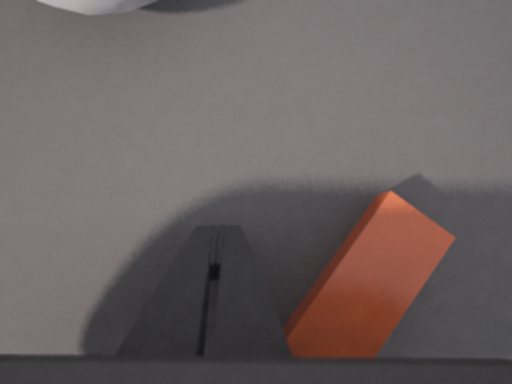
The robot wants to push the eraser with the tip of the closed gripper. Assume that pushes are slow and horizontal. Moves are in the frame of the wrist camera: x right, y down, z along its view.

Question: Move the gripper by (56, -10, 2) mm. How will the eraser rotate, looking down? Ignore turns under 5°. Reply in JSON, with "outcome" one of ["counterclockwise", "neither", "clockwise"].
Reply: {"outcome": "clockwise"}

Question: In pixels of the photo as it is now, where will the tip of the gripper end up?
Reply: (401, 199)

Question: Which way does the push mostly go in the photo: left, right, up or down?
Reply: right

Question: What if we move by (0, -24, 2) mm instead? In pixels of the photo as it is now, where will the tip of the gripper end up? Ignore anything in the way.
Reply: (220, 153)
